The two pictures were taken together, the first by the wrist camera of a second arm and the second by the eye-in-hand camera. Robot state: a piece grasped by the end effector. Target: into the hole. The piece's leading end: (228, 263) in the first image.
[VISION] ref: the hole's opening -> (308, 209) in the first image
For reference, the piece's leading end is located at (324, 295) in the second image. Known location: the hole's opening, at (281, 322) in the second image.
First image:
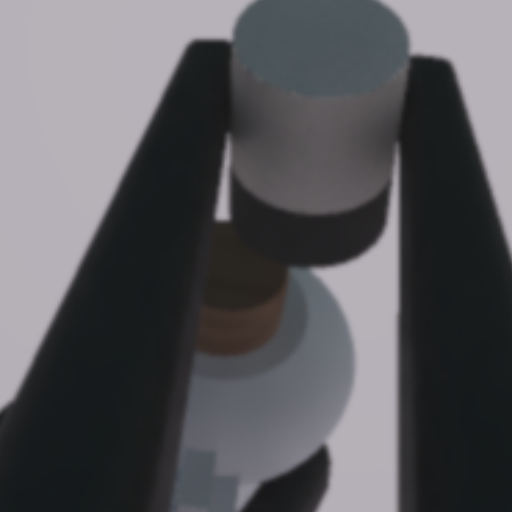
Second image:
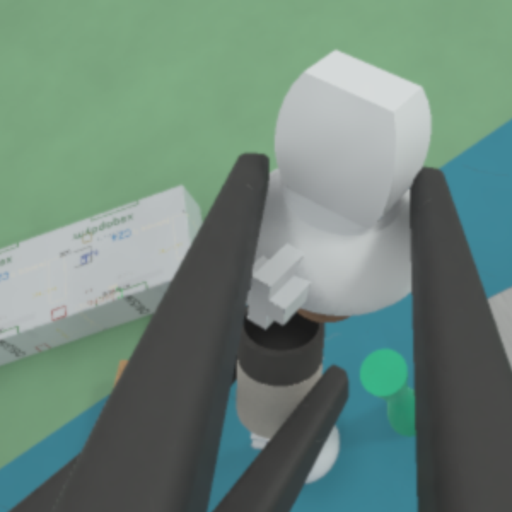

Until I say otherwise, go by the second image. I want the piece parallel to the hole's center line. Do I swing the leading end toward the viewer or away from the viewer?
Toward

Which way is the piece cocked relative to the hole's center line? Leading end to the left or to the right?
Left

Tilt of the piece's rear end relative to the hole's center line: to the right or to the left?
Right

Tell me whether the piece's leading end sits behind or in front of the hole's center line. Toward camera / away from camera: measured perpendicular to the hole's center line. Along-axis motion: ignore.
In front

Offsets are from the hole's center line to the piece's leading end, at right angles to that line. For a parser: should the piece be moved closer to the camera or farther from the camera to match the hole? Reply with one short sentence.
It should be moved farther from the camera.

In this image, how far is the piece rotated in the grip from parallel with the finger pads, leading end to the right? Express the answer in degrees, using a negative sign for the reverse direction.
-4
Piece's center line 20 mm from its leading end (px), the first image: (209, 374)
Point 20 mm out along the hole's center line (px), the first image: (298, 328)
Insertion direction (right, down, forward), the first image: [0.06, -0.77, -0.64]
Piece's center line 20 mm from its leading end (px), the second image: (338, 214)
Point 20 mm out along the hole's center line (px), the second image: (284, 242)
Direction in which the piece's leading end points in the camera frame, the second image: [-0.14, 0.80, 0.59]
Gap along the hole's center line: 10.9 mm
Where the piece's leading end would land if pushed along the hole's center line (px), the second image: (321, 337)
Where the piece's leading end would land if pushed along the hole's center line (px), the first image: (230, 196)
